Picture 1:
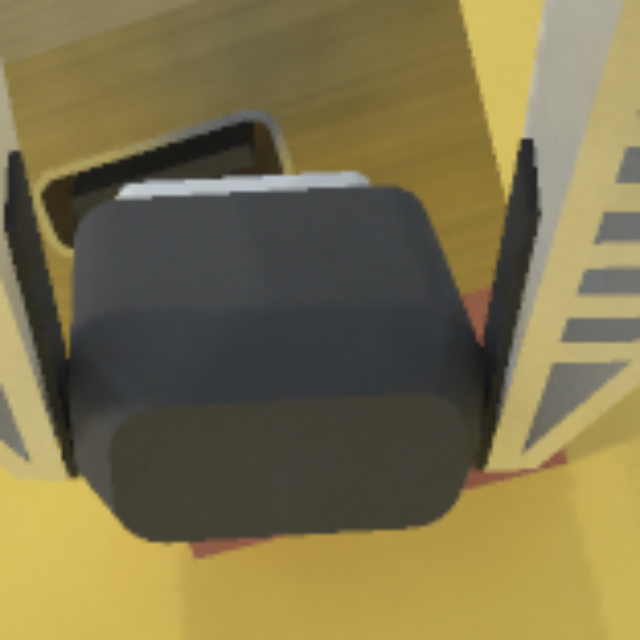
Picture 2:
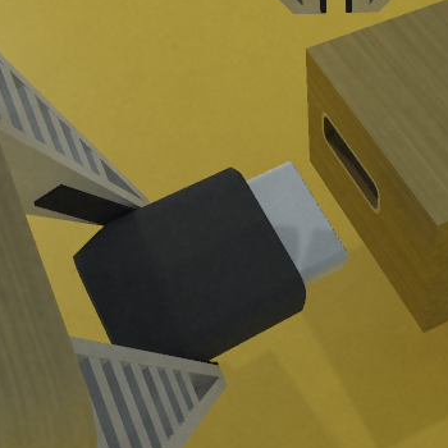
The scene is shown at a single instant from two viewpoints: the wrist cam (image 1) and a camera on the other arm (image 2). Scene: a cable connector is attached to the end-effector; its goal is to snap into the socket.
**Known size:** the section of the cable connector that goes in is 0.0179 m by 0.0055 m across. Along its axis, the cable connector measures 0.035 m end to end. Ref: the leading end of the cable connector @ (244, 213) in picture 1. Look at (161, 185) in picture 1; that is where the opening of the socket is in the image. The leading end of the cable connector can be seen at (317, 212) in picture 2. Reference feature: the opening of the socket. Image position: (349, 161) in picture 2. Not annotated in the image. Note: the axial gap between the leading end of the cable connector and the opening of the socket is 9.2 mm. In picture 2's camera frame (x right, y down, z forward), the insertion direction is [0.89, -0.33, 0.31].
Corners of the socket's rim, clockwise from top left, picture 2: (323, 112), (378, 189), (377, 213), (324, 136)
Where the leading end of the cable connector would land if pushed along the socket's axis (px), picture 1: (245, 162)
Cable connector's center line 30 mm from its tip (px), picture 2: (134, 302)
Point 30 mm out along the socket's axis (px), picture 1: (140, 381)
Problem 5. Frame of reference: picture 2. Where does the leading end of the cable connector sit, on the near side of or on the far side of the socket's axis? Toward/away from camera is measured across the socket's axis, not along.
Near side
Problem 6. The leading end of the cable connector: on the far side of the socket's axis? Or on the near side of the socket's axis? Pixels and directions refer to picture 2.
Near side
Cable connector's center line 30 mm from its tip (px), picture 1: (280, 424)
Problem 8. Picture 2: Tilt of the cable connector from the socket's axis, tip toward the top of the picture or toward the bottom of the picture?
Up
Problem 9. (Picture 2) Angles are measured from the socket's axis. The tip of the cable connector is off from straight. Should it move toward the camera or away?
toward
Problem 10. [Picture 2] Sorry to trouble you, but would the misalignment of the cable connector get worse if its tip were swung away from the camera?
Yes
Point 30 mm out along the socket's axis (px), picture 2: (173, 232)
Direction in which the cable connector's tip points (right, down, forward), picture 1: [-0.07, -0.61, 0.79]
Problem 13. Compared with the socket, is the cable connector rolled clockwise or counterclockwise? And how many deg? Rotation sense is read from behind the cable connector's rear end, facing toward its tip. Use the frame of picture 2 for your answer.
Clockwise, 16°
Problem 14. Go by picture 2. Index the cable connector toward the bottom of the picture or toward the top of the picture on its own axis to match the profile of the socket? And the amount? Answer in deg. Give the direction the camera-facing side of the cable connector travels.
Up, 16°
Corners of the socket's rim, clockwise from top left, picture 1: (34, 185), (265, 113), (288, 186), (63, 254)
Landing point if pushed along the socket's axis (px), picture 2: (369, 190)
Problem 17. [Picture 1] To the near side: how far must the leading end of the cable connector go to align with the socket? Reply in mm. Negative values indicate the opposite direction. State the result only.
-2.3
